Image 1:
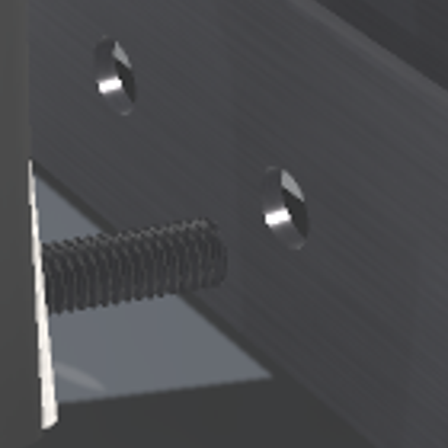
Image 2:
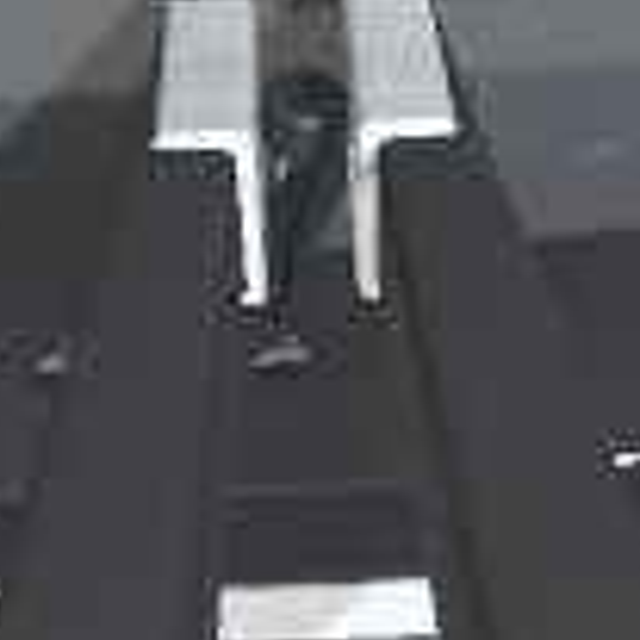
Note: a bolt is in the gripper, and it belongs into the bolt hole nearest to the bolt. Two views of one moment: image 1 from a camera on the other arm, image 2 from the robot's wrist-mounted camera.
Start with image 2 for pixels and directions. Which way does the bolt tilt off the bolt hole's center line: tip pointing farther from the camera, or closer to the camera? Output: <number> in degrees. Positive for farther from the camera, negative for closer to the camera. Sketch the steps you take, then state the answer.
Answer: If it were straight, the bolt would be seen about 43° from end-on
It's seen about 41° from end-on
Its back end leans 43 - 41 = 2° closer to the camera, so its tip points farther from the camera
=> 2

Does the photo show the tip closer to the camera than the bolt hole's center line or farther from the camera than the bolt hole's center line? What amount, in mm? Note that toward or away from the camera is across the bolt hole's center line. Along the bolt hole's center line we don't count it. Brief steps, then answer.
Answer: Image 2: tip at (265,309), bolt hole at (282,358)
Image 1: tip at (214,251), bolt hole at (284,207)
Let g be the gap along the axis, d the offset away from image 2's camera, and s the offset to the right in image 2
s ≈ -1.5 mm
In image 2 it looks 5.9 mm out along the axis: 0.66 g + 0.76 d + 0.01 s = 5.9
In image 1 it looks 1.6 mm across the axis (down is positive): 0.84 d - 0.55 s = 1.6
Solving: g = 7.9 mm, d = 0.9 mm
=> 0.9 mm farther

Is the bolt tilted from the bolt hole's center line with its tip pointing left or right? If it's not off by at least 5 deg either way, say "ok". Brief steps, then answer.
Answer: Tip at (265,309)
30 mm back along its center line: (302,120)
If it were straight, that would be at (249,111)
The difference has a component of 52.3 px right
At about 9.75 px/mm, that's 52.3 / 9.75 = 5.4 mm
Its back end leans asin(5.4 / 30) = 10° that way, so its tip points left
=> Left
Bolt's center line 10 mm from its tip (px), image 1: (98,270)
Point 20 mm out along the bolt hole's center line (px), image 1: (75,275)
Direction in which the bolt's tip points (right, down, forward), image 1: [0.88, -0.18, 0.44]
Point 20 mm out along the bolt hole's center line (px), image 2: (273,240)
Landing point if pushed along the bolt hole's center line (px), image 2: (269,353)
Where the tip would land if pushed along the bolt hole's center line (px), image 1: (294,224)
